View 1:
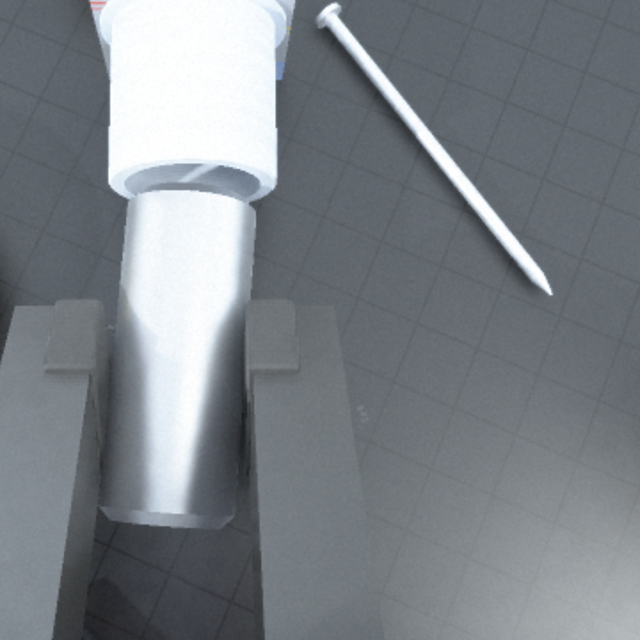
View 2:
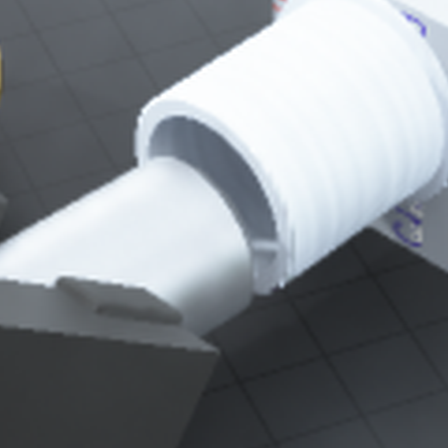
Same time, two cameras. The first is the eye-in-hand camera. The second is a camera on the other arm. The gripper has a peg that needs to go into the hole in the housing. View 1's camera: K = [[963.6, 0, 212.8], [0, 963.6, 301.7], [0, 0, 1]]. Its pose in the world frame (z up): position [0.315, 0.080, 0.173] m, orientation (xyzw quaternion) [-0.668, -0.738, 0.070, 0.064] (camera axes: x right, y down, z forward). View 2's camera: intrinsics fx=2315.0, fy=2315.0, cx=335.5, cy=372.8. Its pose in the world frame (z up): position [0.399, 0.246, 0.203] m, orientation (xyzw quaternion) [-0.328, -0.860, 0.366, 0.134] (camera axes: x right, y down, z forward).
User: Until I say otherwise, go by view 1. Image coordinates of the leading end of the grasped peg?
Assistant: [193, 198]

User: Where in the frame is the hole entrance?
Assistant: [192, 185]

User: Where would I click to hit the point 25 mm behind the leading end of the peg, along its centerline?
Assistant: [180, 345]

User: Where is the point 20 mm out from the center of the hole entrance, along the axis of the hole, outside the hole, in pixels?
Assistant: [192, 305]

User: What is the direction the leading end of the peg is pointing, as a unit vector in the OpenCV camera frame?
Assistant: [0.08, -0.98, 0.19]

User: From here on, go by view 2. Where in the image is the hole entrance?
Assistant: [211, 197]

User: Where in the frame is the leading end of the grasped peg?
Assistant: [208, 228]

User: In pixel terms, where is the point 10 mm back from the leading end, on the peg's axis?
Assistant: [145, 265]

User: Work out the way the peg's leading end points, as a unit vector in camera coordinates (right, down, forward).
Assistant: [0.74, -0.48, 0.48]

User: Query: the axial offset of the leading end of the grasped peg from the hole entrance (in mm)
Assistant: 0.8

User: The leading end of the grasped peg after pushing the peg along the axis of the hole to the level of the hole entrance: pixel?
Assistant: [213, 225]

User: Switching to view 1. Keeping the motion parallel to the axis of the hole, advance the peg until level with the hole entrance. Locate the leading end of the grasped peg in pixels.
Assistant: [193, 193]

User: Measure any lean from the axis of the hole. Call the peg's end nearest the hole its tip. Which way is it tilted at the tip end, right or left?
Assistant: right

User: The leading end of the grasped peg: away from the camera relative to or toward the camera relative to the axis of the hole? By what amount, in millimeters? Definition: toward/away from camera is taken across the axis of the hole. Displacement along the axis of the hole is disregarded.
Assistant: 4.5 mm away

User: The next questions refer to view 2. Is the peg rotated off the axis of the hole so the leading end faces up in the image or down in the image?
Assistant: down

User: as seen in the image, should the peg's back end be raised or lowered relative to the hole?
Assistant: it should be lowered.
